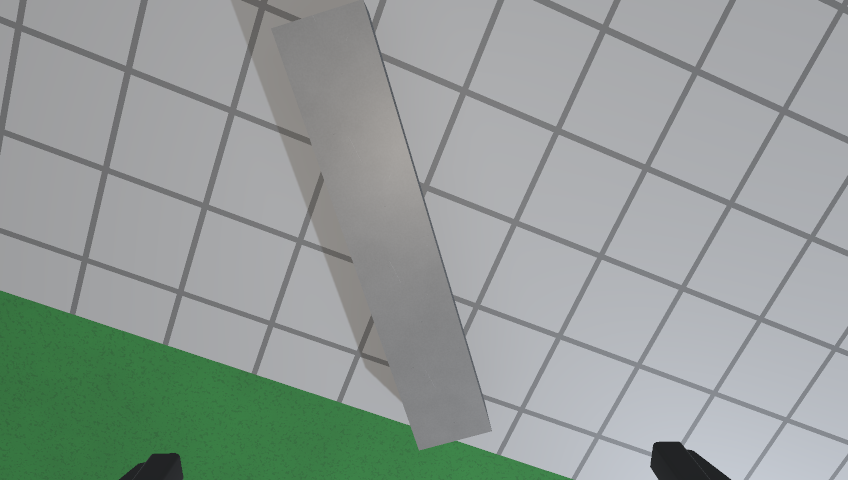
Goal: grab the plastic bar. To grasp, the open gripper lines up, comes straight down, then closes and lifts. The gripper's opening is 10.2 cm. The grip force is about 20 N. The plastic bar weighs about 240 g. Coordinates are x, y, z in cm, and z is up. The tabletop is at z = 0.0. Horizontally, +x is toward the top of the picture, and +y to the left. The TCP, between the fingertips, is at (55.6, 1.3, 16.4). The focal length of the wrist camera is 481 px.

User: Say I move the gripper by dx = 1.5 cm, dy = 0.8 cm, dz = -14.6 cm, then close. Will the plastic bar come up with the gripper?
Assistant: Yes

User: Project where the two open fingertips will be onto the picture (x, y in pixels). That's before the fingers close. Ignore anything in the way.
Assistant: (297, 230) and (500, 227)
